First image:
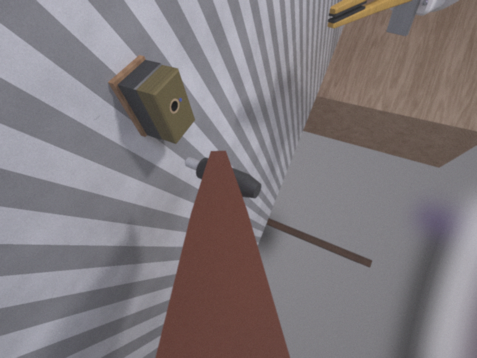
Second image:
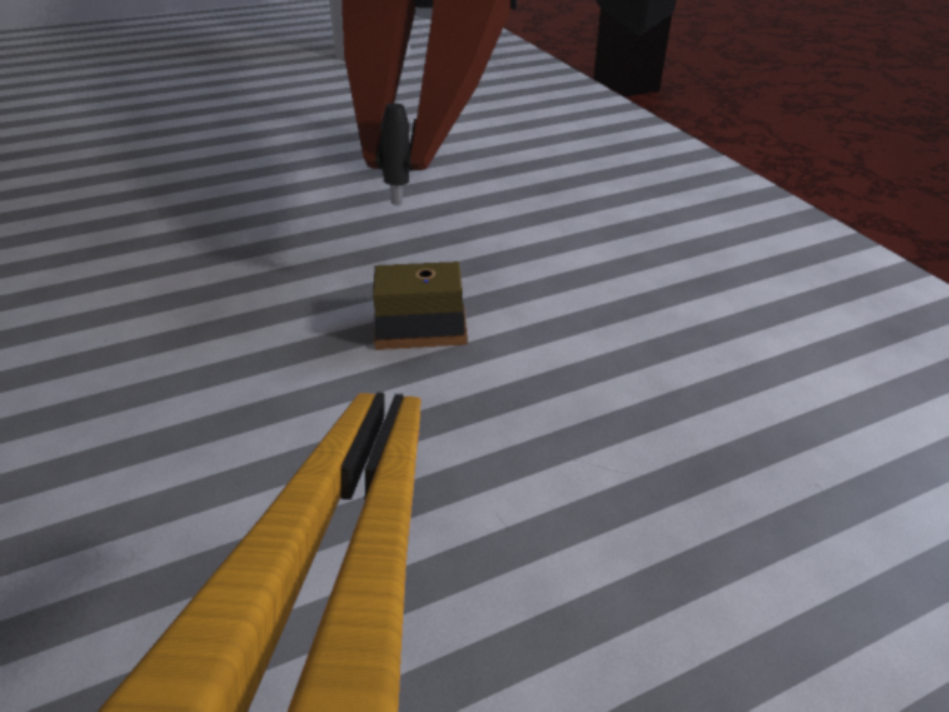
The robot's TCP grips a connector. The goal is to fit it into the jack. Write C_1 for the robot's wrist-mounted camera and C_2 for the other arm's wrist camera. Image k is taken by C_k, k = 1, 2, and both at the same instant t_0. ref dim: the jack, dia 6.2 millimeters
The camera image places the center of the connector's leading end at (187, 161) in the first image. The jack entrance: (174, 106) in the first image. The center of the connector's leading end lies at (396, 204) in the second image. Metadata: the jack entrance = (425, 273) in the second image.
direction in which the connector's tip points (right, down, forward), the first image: [-0.84, -0.34, 0.42]
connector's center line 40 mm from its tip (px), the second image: (395, 114)
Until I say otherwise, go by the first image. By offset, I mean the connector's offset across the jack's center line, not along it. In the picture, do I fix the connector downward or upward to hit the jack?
Fix it upward in the picture.
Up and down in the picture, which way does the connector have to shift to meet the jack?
Up
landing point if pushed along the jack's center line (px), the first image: (155, 149)
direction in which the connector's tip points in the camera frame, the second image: [-0.06, 0.82, 0.58]
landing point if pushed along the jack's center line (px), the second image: (400, 245)
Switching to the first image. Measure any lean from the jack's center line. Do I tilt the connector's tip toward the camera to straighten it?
Yes.
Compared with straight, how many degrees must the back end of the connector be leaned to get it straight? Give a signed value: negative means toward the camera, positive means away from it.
+5°
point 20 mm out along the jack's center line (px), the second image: (423, 234)
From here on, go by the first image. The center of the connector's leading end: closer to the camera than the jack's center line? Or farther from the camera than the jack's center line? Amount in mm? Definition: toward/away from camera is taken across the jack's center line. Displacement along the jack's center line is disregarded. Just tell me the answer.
closer, 4.9 mm
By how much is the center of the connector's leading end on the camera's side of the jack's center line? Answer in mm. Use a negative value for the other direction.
+4.9
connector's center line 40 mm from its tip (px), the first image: (251, 188)
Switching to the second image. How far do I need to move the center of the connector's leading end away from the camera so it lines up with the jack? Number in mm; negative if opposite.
-25.5
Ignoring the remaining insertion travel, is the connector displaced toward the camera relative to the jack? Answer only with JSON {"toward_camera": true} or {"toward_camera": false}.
{"toward_camera": false}
